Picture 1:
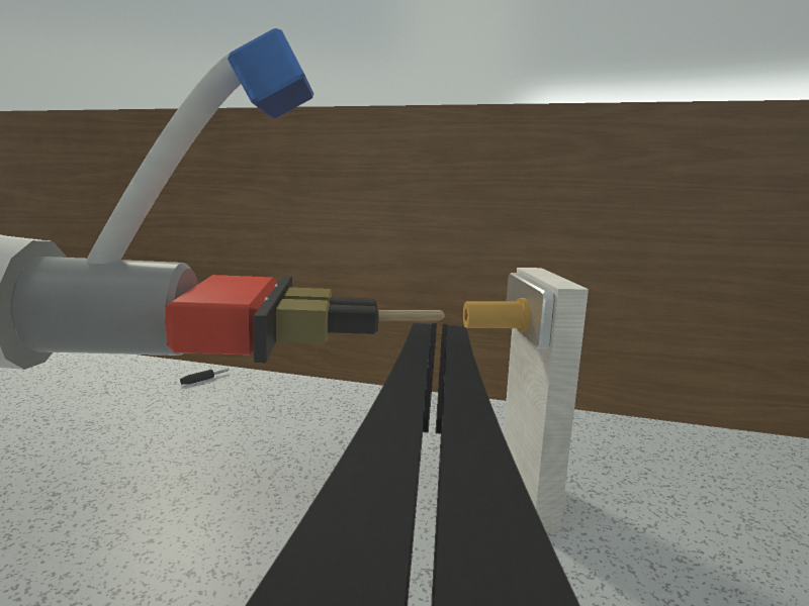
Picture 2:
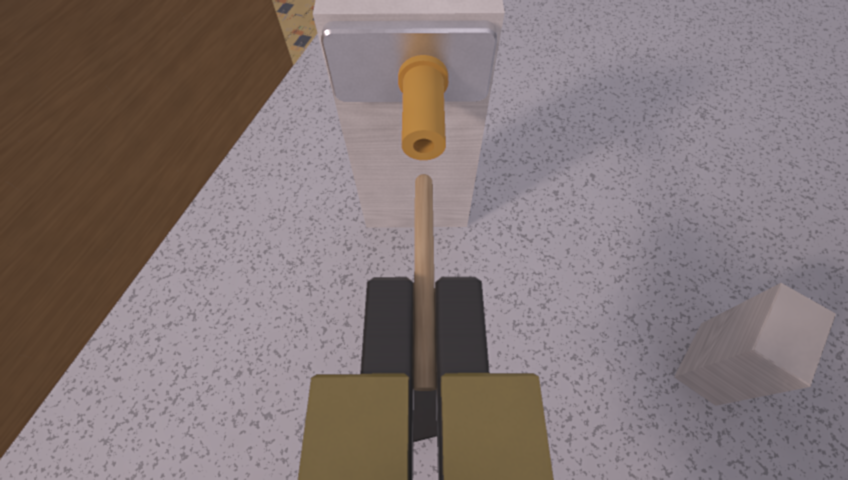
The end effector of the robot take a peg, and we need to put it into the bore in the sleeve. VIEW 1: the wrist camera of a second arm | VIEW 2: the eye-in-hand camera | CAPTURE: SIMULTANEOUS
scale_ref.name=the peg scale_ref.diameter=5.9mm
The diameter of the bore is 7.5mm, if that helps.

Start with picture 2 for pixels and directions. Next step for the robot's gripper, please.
It's lined up and straight, so push it straight in.
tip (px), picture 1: (444, 315)
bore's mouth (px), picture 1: (466, 314)
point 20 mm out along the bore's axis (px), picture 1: (432, 314)
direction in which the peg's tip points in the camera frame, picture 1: [1.00, 0.00, 0.10]
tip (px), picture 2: (423, 175)
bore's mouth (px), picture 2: (423, 146)
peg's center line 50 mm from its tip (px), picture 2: (424, 320)
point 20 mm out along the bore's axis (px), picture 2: (424, 193)
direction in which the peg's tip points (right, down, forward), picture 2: [-0.01, -0.88, 0.48]
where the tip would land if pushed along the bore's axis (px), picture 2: (423, 146)
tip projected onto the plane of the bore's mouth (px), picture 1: (465, 315)
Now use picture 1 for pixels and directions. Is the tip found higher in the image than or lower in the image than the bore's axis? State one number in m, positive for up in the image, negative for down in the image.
-0.0002
